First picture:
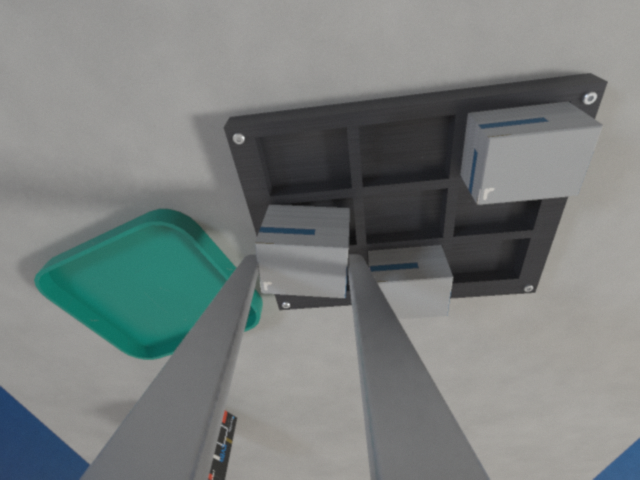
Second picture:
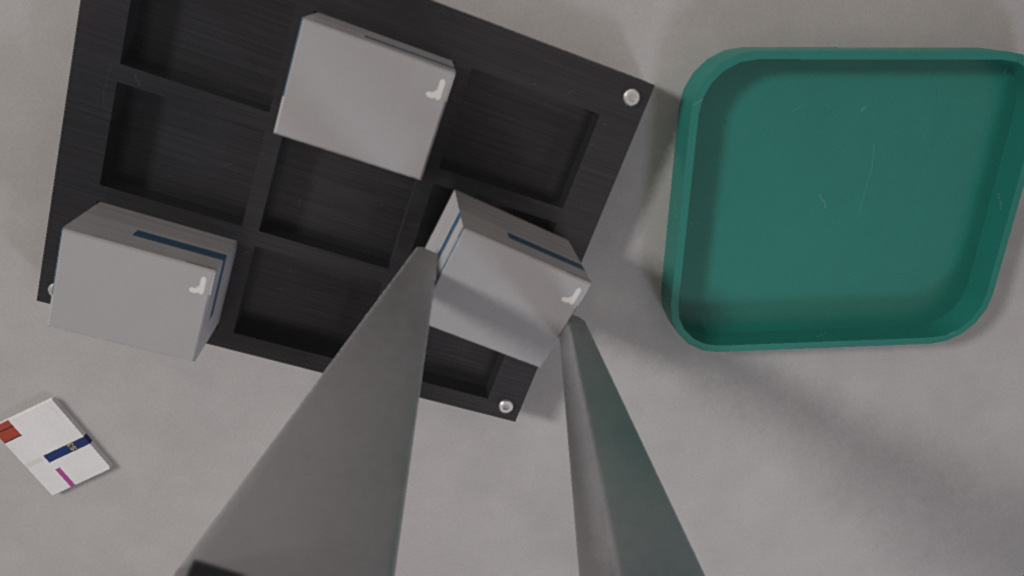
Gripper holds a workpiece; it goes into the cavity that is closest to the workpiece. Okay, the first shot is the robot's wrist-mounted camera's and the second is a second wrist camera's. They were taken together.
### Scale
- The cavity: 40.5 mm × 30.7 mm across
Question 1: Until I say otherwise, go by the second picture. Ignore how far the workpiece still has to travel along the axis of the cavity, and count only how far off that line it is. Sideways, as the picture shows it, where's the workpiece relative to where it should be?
Too far right

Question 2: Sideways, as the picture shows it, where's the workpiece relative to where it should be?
Too far right

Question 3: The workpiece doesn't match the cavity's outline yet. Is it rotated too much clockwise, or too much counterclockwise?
It's rotated too much clockwise.

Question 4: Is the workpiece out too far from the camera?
Yes

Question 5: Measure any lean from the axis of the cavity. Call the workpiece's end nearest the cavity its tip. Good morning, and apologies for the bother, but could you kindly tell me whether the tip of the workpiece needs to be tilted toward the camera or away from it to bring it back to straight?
Away

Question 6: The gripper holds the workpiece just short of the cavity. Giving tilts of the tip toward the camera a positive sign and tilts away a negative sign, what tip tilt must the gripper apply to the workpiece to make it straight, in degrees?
-4°
